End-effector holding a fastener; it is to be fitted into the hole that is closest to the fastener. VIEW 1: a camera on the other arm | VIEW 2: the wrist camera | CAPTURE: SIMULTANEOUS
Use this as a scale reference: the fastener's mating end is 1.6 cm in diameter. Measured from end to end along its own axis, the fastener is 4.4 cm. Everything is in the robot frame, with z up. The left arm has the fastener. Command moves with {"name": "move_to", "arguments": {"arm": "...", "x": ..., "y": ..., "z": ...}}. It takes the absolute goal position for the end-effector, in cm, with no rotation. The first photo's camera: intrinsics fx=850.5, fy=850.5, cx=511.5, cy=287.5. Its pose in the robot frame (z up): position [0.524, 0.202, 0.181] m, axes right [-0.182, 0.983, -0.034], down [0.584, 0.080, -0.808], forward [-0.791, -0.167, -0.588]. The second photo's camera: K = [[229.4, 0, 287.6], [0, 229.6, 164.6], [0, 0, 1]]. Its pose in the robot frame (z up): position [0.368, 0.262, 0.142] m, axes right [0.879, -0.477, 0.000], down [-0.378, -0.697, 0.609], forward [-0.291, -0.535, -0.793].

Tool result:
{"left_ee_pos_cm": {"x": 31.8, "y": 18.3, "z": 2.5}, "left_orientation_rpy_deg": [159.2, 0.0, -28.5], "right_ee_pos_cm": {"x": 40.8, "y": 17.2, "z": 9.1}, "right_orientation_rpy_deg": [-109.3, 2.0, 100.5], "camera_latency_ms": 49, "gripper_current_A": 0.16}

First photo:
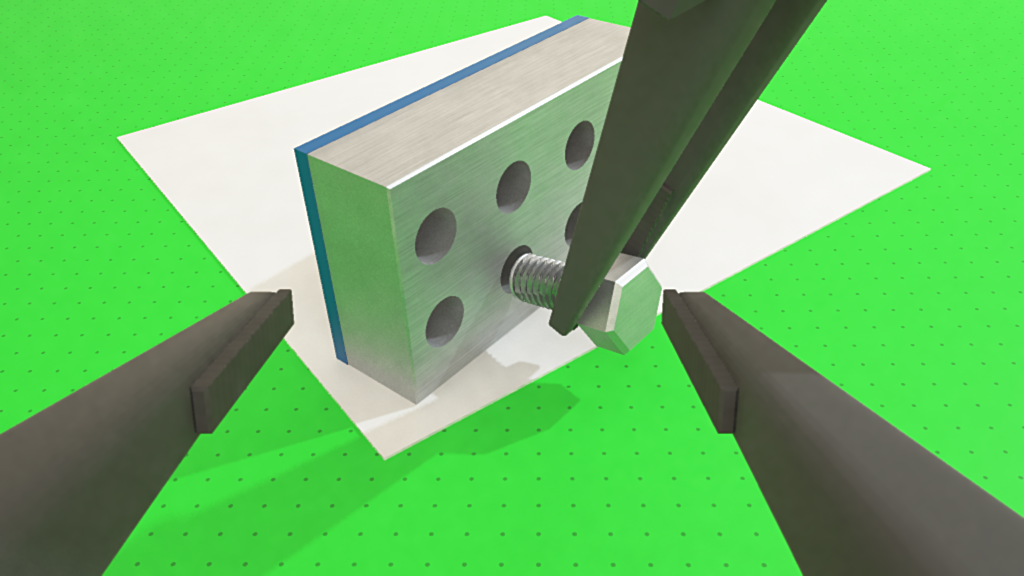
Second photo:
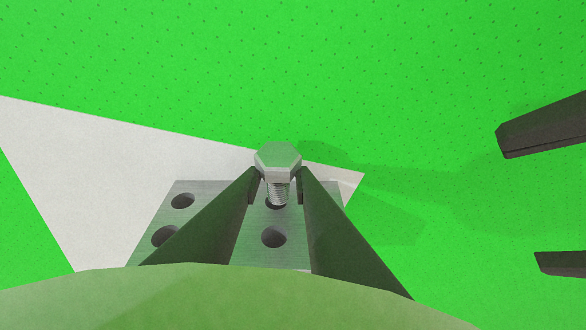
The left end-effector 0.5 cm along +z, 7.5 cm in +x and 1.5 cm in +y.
{"name": "move_to", "arguments": {"arm": "left", "x": 39.3, "y": 19.8, "z": 3.0}}

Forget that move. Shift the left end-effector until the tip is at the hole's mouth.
{"name": "move_to", "arguments": {"arm": "left", "x": 31.4, "y": 18.0, "z": 2.5}}

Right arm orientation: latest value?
[-109.3, 2.0, 100.5]
